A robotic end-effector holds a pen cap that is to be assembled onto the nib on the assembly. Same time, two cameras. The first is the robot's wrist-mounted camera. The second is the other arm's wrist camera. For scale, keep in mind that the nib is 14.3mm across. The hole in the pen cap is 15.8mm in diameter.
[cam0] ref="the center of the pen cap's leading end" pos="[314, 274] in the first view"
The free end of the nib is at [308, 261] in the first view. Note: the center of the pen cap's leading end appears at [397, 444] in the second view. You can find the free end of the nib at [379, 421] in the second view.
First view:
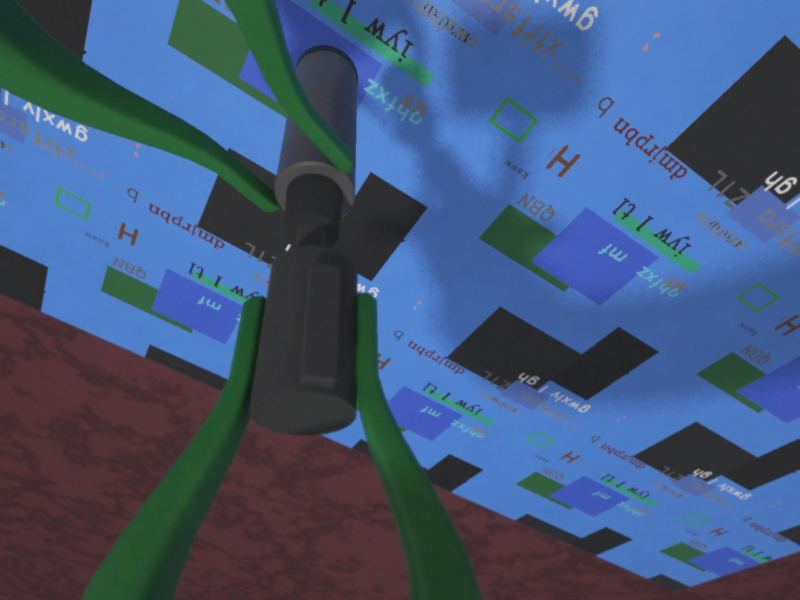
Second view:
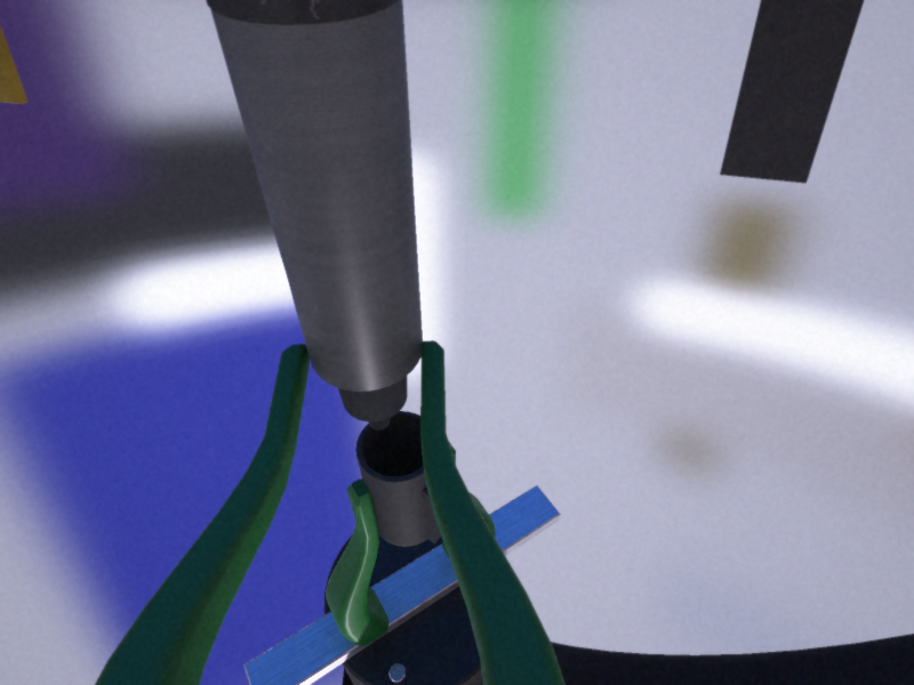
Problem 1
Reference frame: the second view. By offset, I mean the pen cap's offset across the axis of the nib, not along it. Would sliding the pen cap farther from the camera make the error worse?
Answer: No

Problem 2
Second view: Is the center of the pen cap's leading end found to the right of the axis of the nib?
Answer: Yes

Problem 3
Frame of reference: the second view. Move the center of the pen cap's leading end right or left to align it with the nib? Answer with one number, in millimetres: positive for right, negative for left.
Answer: -3

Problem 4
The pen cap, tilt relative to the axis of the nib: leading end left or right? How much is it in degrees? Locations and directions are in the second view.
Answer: 0°
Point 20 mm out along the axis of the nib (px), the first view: [301, 336]
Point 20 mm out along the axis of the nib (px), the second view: [387, 471]
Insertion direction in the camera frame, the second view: [0.00, -0.70, -0.71]
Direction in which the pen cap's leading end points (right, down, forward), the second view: [0.00, -0.70, -0.72]
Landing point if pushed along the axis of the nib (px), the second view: [395, 427]
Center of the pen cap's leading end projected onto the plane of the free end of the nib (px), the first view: [316, 252]
